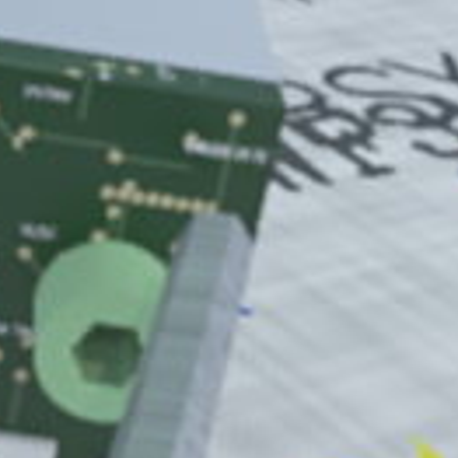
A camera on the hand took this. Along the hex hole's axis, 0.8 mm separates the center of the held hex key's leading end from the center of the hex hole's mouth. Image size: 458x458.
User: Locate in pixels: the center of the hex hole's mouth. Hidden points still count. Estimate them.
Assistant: (109, 357)
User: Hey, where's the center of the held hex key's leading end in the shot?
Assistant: (216, 240)
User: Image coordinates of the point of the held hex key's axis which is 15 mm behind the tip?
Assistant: (190, 334)
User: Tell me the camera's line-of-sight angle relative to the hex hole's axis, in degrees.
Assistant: 32
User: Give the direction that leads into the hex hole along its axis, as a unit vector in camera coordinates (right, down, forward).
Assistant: [-0.01, -0.32, 0.95]
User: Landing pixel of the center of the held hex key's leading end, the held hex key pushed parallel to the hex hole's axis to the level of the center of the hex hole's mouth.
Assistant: (215, 235)
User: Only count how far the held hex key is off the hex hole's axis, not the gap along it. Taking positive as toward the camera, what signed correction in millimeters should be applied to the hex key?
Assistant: -11.2 mm
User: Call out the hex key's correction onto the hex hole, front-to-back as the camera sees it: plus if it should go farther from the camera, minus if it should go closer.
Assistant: +11.2 mm
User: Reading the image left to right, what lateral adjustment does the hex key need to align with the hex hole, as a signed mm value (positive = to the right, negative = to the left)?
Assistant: -11.0 mm
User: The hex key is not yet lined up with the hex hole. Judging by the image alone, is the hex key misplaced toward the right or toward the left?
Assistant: Toward the right
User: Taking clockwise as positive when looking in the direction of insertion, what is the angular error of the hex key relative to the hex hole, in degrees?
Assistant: -11°
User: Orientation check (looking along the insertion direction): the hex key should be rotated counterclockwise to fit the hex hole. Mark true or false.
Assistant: False
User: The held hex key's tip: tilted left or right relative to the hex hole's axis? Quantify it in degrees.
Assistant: 14° right
